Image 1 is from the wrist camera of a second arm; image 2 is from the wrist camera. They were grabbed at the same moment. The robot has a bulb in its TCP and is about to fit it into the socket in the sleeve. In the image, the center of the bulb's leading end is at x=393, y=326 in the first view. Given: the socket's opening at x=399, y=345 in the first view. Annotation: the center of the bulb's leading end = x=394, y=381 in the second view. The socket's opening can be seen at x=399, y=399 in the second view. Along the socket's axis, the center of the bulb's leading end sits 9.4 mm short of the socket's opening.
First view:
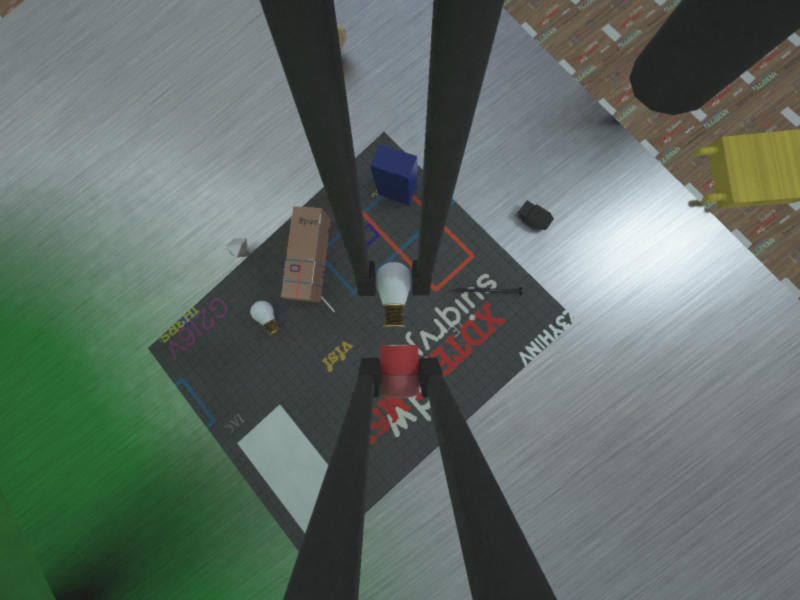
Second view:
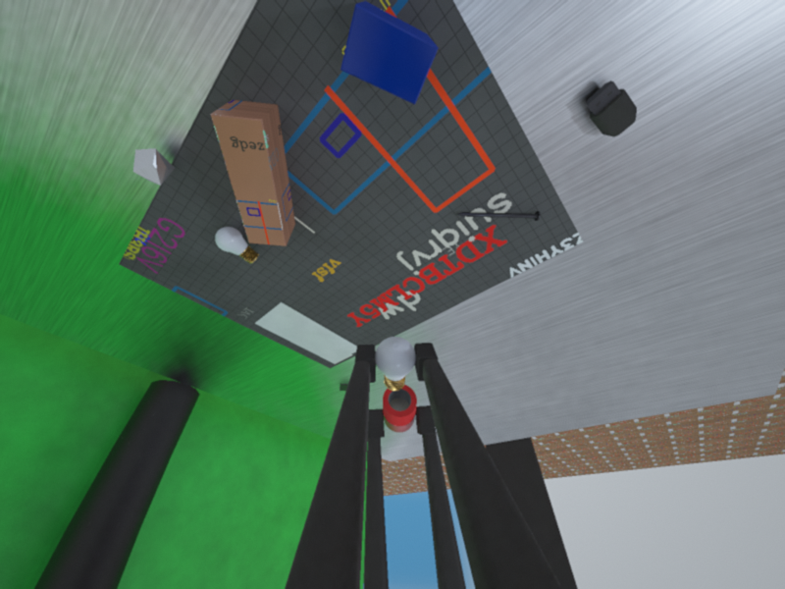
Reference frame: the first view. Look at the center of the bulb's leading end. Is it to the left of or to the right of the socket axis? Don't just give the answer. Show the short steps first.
Leading end at x=393, y=326, socket at x=399, y=345
Gap along the axis ≈ 9.4 mm
Pushed straight in, it lands at x=394, y=344
Its miss has a component of 5.1 px left
Scale that way ≈ 1.93 px/mm
Offset = 5.1 / 1.93 = 2.6 mm
Final answer: Left
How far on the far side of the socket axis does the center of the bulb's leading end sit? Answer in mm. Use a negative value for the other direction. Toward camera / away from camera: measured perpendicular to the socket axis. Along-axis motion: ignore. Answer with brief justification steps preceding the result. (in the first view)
The first view: leading end at x=393, y=326, socket at x=399, y=345
The second view: leading end at x=394, y=381, socket at x=399, y=399
Let g be the gap along the axis, d the offset away from the first view's camera, and s the offset to the right in the first view
s ≈ -2.7 mm
In the first view it looks 9.7 mm out along the axis: 1.0 g + 0.04 d = 9.7
In the second view it looks 9.3 mm out along the axis: 0.42 g + 0.9 d + 0.12 s = 9.3
Solving: g = 9.4 mm, d = 6.3 mm
Final answer: +6.3
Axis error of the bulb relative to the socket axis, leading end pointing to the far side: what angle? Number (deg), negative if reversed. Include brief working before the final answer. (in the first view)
If it were straight, the bulb would be seen about 91° from end-on
It's seen about 91° from end-on
Its tail end leans 91 - 91 = 0°
Final answer: 0
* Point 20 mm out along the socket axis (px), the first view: x=398, y=306
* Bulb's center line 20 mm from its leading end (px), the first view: x=393, y=289
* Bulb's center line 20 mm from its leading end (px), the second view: x=395, y=362
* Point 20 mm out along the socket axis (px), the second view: x=400, y=382
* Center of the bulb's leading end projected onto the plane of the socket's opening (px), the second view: x=394, y=389
